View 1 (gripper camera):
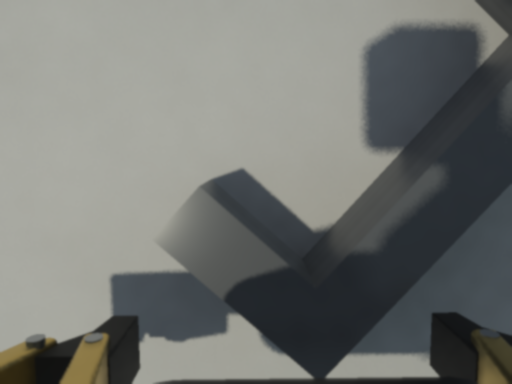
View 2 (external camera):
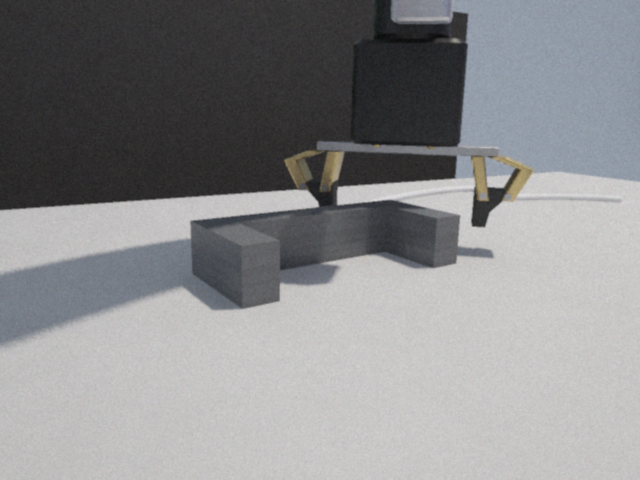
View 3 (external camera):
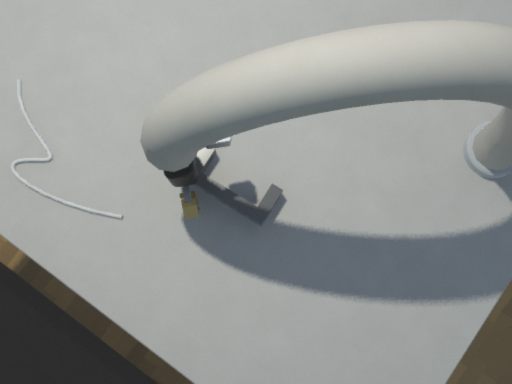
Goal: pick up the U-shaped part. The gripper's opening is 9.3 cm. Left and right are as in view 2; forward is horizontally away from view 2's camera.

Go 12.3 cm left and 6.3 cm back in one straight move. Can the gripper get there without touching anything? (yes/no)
no
